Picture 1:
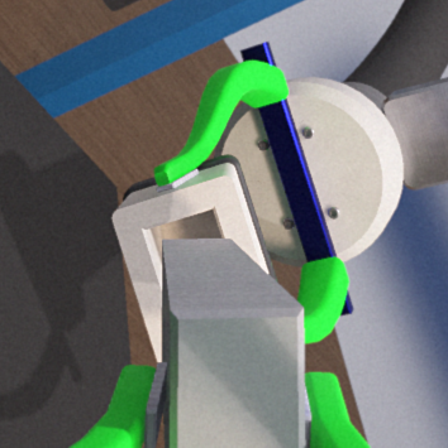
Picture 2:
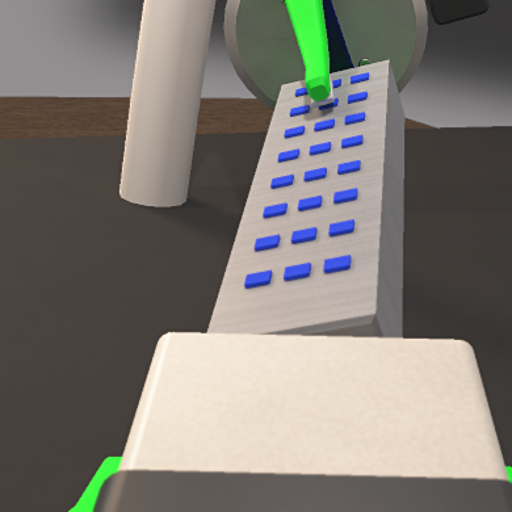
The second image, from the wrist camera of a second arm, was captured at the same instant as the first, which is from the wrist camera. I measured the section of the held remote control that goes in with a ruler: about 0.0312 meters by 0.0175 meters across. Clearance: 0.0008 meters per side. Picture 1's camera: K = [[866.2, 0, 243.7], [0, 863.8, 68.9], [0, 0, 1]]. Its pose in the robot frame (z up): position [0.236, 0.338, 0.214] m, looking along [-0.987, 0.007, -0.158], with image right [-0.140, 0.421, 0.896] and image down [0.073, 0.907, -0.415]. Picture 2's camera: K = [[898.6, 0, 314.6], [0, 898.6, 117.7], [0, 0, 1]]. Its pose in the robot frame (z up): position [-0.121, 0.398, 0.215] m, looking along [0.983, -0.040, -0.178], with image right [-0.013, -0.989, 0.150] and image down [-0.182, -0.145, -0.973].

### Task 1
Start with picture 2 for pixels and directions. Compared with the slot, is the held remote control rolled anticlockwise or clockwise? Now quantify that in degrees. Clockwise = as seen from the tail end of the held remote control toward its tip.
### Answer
18° clockwise

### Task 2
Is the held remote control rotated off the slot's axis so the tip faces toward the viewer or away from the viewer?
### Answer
away

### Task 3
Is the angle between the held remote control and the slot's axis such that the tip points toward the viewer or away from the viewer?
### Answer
away

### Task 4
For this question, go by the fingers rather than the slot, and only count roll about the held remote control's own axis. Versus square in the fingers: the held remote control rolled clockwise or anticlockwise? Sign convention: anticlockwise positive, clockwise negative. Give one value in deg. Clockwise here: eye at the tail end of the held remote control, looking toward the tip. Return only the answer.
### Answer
3

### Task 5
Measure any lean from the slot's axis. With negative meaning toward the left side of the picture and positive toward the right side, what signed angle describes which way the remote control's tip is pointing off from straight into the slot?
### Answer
-5°

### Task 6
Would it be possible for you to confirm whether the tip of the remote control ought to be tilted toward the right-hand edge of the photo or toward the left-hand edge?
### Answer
It ought to be tilted toward the right-hand edge.
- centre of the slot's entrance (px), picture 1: (197, 277)
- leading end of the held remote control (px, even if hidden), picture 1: (196, 300)
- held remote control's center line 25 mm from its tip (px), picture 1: (201, 317)
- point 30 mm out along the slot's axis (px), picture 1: (190, 308)
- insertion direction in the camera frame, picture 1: [0.00, -0.01, 1.00]
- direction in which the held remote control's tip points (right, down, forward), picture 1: [-0.10, 0.11, 0.99]
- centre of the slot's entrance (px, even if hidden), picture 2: (313, 430)
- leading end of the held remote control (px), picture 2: (302, 371)
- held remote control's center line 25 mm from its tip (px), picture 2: (315, 283)
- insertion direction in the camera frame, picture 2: [-0.01, 0.33, -0.94]
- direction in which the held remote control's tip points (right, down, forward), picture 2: [-0.09, 0.45, -0.89]
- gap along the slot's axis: 16 mm
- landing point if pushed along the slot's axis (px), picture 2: (299, 430)
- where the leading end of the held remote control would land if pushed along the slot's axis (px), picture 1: (199, 284)
